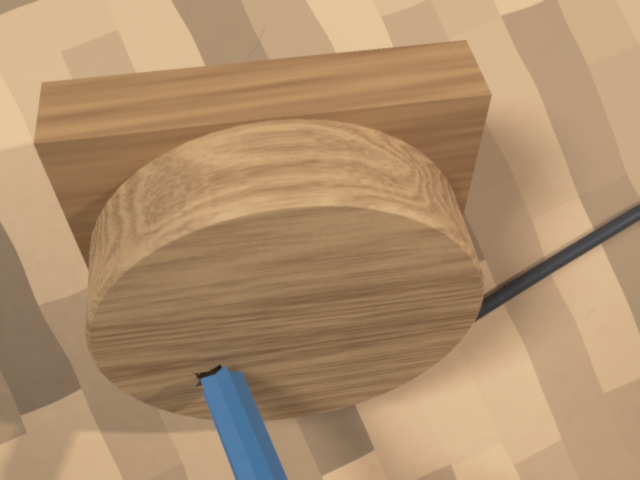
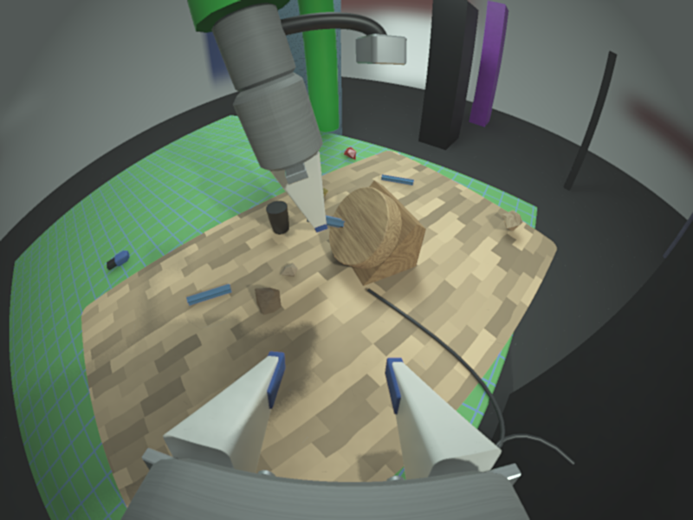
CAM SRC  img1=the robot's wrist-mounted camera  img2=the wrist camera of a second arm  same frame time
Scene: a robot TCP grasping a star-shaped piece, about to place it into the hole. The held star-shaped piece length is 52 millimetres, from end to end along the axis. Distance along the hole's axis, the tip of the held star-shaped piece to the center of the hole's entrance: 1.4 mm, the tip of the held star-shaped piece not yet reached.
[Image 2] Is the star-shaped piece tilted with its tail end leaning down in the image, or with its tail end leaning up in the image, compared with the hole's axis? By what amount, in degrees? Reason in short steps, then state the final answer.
Tip at [341, 223]
20 mm back along its center line: [329, 221]
If it were straight, that would be at [327, 218]
The difference has a component of 1.9 px down in the image
At about 0.98 px/mm, that's 1.9 / 0.98 = 1.9 mm
Its tail end leans asin(1.9 / 20) = 5° that way, so its tip points up in the image
Answer: Down, 5 degrees
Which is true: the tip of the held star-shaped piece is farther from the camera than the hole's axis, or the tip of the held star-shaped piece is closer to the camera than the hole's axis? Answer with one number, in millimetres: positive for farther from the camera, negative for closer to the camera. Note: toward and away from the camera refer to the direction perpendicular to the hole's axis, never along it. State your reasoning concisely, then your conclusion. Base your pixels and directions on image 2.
Image 2: tip at [341, 223], hole at [340, 224]
Image 1: tip at [219, 378], hole at [214, 378]
Let g be the gap along the axis, d the offset away from image 2's camera, and s the offset downward in image 2
s ≈ -1.5 mm
In image 2 it looks -0.1 mm out along the axis: 0.78 g + 0.63 d = -0.1
In image 1 it looks 1.0 mm across the axis (right is positive): -0.88 d + 0.48 s = 1.0
Solving: g = 1.5 mm, d = -2.0 mm
Answer: -2.0
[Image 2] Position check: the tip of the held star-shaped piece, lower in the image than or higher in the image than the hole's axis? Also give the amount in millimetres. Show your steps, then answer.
Tip at [341, 223], hole at [340, 224]
Gap along the axis ≈ 1.4 mm
Pushed straight in, it lands at [342, 223]
Its miss has a component of 1.3 px up in the image
Scale that way ≈ 0.93 px/mm
Offset = 1.3 / 0.93 = 1.4 mm
Answer: Higher, 1.4 mm
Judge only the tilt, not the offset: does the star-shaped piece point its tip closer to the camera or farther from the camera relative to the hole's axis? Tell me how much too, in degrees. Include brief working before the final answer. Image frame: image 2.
Tip at [341, 223]
20 mm back along its center line: [329, 221]
If it were straight, that would be at [327, 218]
The difference has a component of 2.8 px closer to the camera
At about 0.58 px/mm, that's 2.8 / 0.58 = 4.8 mm
Its tail end leans asin(4.8 / 20) = 14° that way, so its tip points farther from the camera
Answer: Farther, 14 degrees
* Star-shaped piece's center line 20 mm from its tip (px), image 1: [251, 457]
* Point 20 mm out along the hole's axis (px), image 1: [220, 463]
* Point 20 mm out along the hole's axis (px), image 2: [326, 219]
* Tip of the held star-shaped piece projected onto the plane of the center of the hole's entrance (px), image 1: [218, 372]
